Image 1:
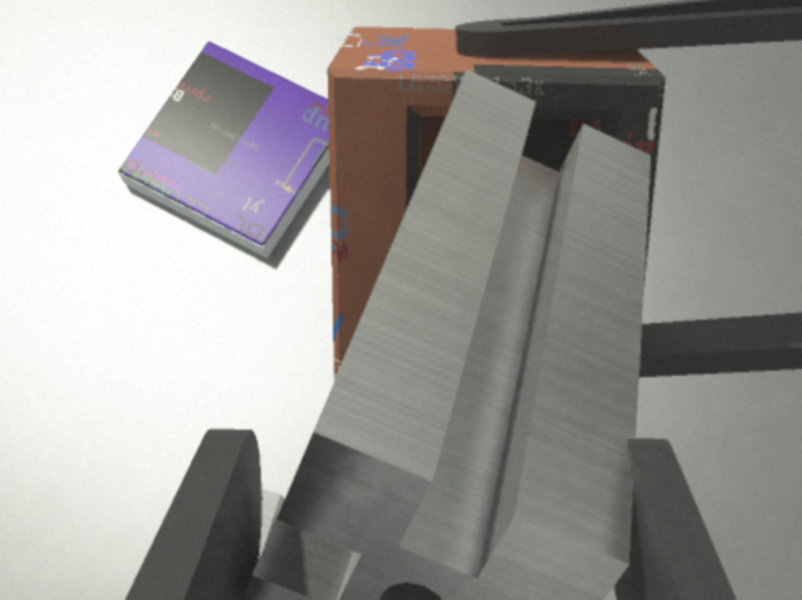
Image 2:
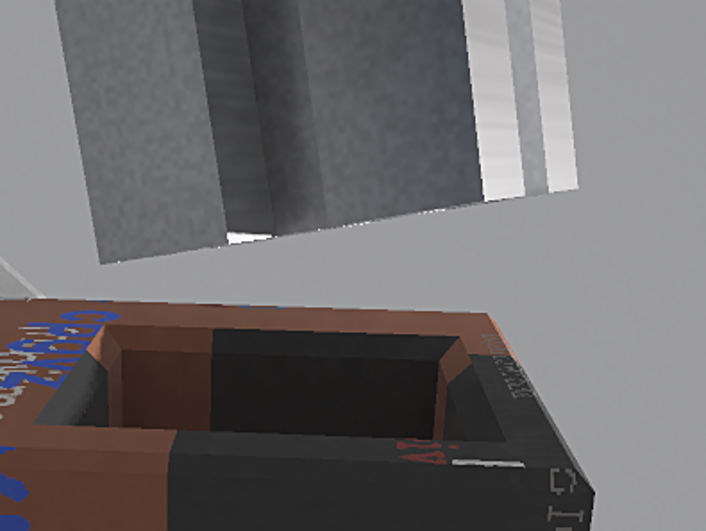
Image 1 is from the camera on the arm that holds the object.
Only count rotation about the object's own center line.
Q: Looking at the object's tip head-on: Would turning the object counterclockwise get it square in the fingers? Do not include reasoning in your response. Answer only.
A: no
